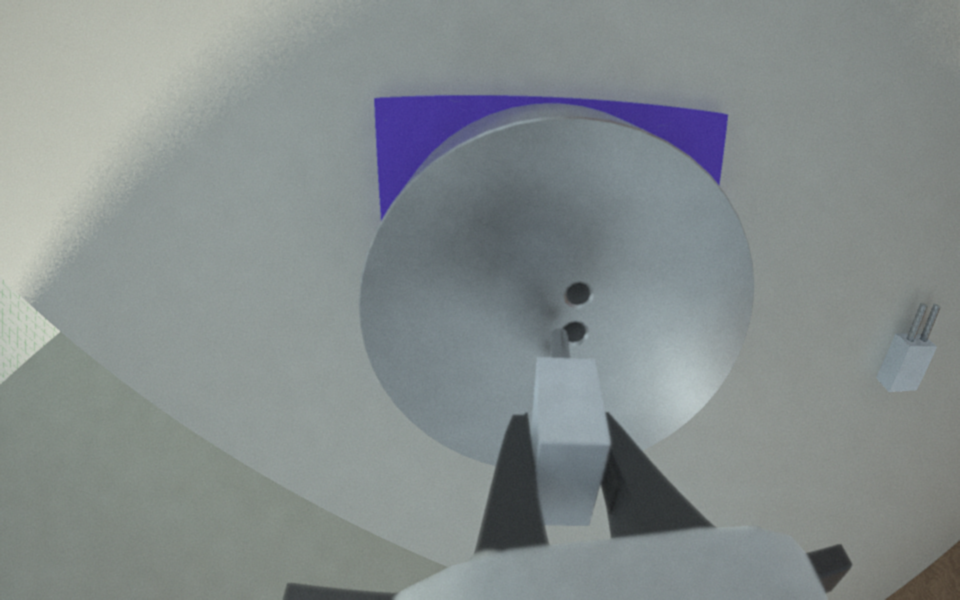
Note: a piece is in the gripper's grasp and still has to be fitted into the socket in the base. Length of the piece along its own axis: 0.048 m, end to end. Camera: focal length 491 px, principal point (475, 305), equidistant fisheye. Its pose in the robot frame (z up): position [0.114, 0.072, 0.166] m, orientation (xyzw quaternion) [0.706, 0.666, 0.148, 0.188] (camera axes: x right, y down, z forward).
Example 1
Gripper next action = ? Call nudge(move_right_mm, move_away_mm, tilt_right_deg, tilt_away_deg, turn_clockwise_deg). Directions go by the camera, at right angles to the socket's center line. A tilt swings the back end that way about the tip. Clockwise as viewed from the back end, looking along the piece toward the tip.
nudge(7.8, -7.3, 3, 1, 0)
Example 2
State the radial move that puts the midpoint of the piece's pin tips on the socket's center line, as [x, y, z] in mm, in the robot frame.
[-8.8, 6.0, 0.0]
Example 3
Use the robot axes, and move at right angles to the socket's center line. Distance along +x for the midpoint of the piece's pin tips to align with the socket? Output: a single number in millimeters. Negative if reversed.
-8.8
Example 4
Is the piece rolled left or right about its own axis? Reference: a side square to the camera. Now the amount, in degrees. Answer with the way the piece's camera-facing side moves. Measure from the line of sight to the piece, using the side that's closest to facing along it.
right, 9°
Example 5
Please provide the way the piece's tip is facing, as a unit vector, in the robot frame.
[0.00, 0.05, -1.00]
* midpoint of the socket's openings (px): (576, 314)
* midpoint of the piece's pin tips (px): (556, 354)
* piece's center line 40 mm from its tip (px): (565, 461)
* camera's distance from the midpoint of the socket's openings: 13.5 cm
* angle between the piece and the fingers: 5°
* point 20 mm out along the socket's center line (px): (588, 355)
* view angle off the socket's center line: 30°
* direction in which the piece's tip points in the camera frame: [0.09, -0.46, 0.88]
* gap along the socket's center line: 6.1 mm
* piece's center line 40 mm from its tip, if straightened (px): (574, 460)
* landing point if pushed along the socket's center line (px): (554, 342)
